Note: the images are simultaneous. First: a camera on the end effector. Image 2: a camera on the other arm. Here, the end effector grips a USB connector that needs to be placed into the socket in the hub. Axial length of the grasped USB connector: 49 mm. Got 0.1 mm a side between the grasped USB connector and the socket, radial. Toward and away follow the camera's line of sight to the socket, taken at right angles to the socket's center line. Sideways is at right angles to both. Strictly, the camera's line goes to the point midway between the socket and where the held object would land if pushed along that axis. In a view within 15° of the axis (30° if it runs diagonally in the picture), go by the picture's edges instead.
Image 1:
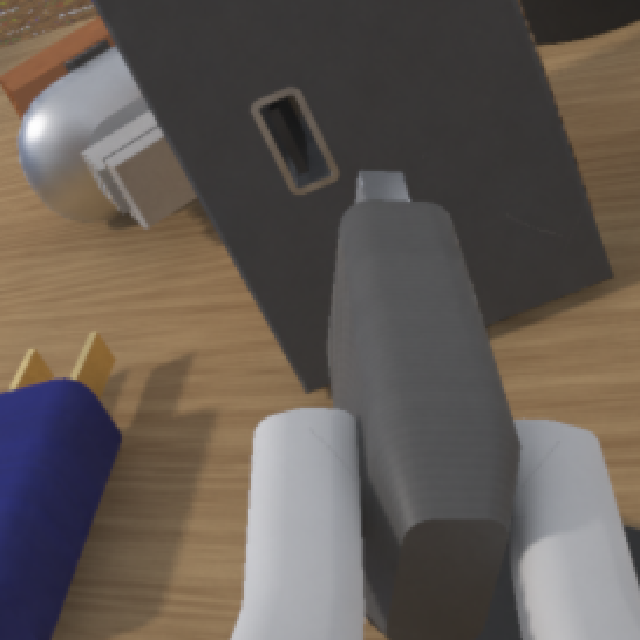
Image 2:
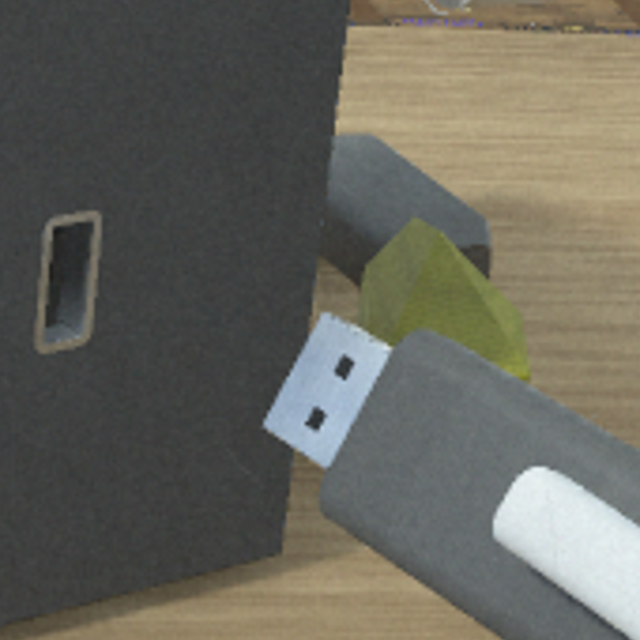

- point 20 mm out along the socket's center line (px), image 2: (191, 362)
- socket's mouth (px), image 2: (68, 282)
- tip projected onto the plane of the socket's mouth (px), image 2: (137, 268)
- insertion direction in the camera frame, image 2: [-0.57, -0.37, 0.73]
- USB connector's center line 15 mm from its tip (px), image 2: (412, 442)
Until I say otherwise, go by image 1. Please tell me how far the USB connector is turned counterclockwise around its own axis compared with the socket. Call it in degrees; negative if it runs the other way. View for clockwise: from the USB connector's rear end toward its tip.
-28
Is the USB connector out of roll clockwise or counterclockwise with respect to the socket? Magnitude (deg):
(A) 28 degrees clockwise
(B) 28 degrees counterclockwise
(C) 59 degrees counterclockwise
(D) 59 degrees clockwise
A
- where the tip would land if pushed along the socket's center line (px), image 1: (355, 116)
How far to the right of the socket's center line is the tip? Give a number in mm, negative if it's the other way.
7.7
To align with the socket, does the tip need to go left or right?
left
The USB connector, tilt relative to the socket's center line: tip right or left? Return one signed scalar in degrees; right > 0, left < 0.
0
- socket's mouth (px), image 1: (295, 142)
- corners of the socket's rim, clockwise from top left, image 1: (257, 108), (293, 93), (332, 175), (297, 189)
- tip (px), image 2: (306, 374)
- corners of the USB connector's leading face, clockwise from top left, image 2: (322, 309), (353, 323), (291, 438), (259, 426)
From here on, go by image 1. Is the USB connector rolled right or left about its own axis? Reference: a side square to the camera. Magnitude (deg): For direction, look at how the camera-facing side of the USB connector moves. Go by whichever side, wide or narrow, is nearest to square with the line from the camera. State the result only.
16 degrees right
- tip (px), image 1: (374, 222)
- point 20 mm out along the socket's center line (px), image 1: (300, 220)
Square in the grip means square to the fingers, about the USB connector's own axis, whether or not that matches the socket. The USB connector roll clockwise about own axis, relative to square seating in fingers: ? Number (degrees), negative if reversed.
0
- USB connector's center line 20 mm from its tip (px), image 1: (397, 336)
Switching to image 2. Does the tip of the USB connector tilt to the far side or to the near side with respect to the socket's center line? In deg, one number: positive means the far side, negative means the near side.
-1
